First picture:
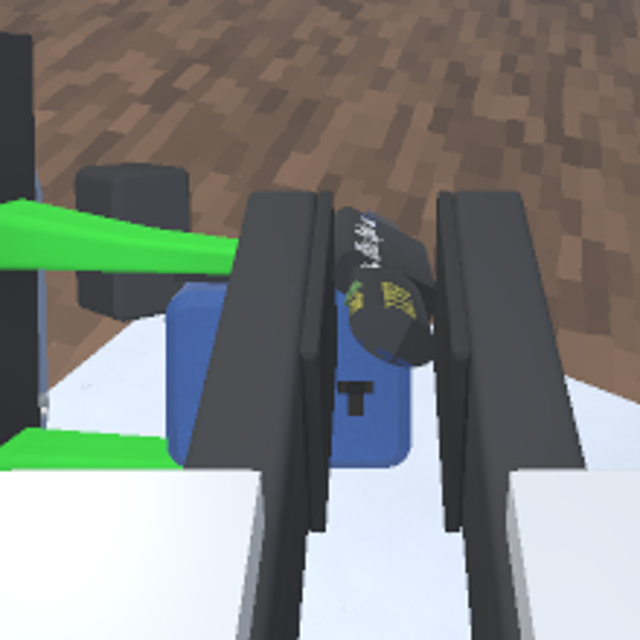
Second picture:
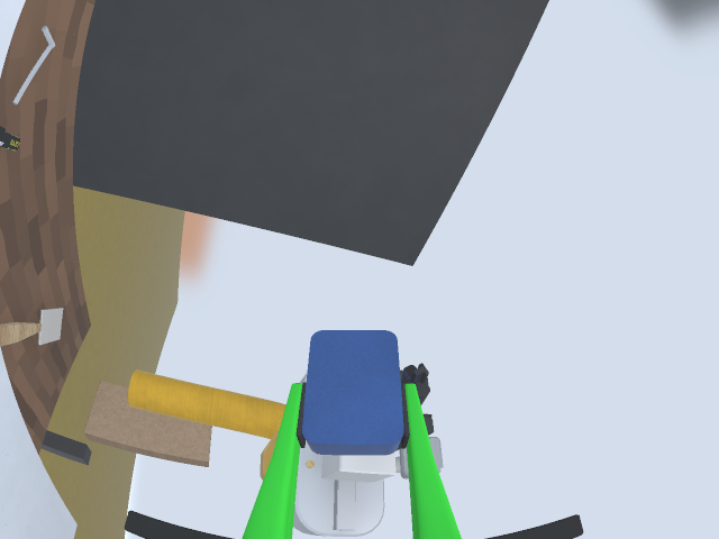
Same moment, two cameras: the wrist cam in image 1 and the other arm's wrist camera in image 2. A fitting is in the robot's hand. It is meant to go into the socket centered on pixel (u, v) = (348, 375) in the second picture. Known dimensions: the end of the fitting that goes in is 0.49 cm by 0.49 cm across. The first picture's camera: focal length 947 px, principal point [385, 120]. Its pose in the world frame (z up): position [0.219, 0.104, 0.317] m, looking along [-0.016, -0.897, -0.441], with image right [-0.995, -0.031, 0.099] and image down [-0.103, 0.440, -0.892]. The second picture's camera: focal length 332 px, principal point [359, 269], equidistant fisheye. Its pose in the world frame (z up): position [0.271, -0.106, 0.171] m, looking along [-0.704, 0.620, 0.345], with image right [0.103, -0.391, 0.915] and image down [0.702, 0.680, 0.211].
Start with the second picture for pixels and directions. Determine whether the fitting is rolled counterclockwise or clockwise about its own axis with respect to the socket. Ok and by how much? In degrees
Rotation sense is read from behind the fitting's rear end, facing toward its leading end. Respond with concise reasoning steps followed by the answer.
Across its leading end, its midline runs from [417, 365] to [423, 375]
Matched to the socket, that would run from [419, 364] to [421, 376]
So it's rolled about 27° clockwise
Answer: clockwise, 27°
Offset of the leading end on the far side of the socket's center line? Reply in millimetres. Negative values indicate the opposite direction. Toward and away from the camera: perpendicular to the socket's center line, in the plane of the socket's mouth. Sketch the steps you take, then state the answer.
The second picture: leading end at [420, 370], socket at [348, 375]
The first picture: leading end at [375, 230], socket at [355, 398]
Let g be the gap along the axis, d the offset away from the second picture's camera, and s the offset to the right in the second picture
s ≈ 25.7 mm
In the second picture it looks 0.2 mm out along the axis: 0.45 g - 0.87 d + 0.21 s = 0.2
In the first picture it looks 1.4 mm across the axis (right is positive): 0.97 d - 0.22 s = 1.4
Solving: g = 2.5 mm, d = 7.3 mm
Answer: +7.3
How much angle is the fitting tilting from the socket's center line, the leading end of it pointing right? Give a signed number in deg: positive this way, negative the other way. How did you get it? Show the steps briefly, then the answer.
Leading end at [420, 370]
10 mm back along its center line: [416, 381]
If it were straight, that would be at [416, 381]
The difference has a component of 0.4 px left
At about 2.51 px/mm, that's 0.4 / 2.51 = 0.2 mm
Its rear end leans asin(0.2 / 10) = 1° that way, so its leading end points right
Answer: +1
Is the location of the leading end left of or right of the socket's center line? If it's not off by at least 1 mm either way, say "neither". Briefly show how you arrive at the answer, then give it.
Leading end at [420, 370], socket at [348, 375]
Gap along the axis ≈ 2.5 mm
Pushed straight in, it lands at [421, 367]
Its miss has a component of 71.8 px right
Scale that way ≈ 2.79 px/mm
Offset = 71.8 / 2.79 = 25.7 mm
Answer: right
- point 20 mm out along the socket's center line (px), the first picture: [352, 450]
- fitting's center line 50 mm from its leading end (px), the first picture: [390, 322]
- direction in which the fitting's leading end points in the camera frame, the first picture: [-0.04, -0.06, 1.00]
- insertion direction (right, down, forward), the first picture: [-0.01, -0.05, 1.00]
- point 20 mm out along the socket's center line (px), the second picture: [349, 397]
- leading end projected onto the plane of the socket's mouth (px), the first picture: [375, 228]
